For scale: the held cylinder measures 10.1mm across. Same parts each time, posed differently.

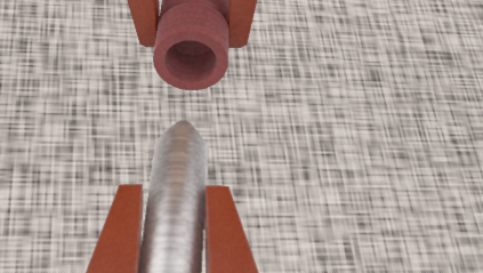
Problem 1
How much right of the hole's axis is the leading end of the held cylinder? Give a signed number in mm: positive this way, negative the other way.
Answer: 0
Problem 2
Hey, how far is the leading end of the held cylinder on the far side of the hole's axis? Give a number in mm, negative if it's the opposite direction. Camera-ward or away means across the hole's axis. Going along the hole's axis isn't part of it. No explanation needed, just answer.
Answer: 0
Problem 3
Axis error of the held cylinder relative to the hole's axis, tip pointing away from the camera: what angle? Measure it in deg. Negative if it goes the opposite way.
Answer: 0

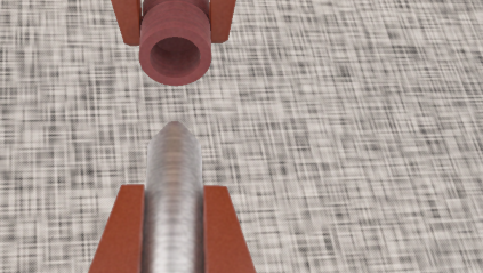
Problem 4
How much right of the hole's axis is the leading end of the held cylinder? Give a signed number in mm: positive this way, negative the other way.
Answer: 0
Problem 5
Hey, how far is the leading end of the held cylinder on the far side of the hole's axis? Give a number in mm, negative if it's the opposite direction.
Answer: -2
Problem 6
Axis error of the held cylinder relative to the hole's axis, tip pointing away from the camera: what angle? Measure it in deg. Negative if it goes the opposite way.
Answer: 0
